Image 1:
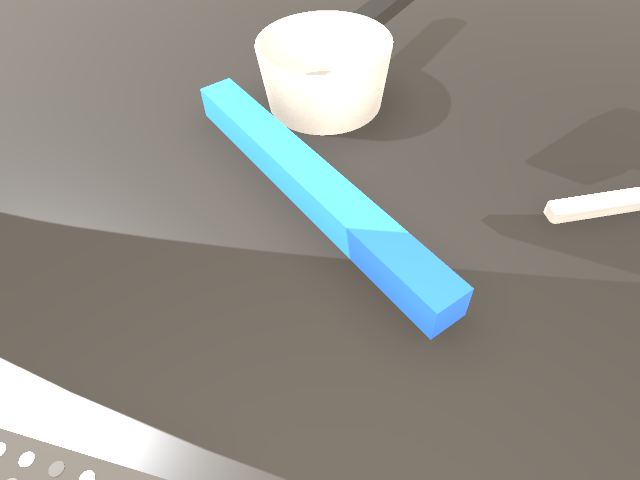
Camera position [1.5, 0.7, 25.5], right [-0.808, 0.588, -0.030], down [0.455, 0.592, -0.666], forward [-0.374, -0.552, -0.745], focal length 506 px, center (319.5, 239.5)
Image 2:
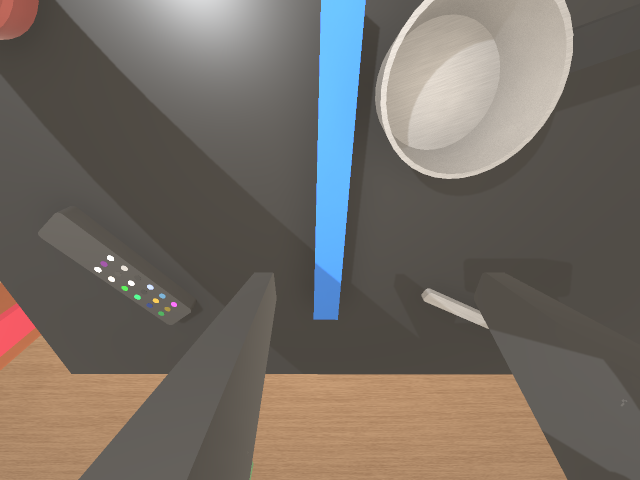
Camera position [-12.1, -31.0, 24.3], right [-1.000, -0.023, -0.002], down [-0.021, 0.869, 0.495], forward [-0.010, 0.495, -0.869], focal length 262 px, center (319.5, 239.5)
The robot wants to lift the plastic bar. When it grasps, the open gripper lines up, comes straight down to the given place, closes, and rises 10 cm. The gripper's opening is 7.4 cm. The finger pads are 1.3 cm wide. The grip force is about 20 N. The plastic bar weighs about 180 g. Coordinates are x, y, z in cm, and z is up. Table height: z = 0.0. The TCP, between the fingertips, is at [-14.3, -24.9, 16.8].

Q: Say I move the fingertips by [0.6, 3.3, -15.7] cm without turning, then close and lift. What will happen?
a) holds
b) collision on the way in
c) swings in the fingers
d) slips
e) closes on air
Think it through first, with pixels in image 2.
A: Open fingertips: [295, 205] and [373, 205]
Their height above the table: 1.1 cm
Way in: clear.
The fingers overlap it by 1.6 cm from their tips.
Width at the pads: 2.8 cm
Once gripped, the pads press on it head-on.
Weight: about 180 g
Center of mass: [331, 201], 0.5 cm horizontally from the middle of where it's gripped
The pads can hold that.
Answer: a

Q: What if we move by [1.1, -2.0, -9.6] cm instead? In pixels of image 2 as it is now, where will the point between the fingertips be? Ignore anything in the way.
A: [336, 165]

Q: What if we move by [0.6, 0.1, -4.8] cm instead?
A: [347, 227]

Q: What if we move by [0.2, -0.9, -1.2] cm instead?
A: [369, 246]

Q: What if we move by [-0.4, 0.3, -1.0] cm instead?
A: [379, 274]

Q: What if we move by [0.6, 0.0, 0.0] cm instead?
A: [359, 284]

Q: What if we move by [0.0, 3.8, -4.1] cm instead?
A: [354, 291]

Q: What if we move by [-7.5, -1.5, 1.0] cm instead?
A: [631, 272]
